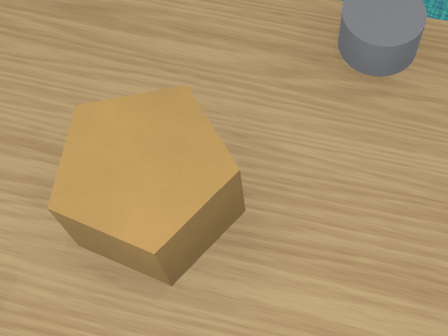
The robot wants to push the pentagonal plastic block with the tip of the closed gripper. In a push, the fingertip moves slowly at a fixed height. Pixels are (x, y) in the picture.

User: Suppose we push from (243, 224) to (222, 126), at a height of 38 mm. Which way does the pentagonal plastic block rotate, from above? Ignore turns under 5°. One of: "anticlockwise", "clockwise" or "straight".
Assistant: anticlockwise

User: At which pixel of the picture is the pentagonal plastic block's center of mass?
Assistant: (150, 183)
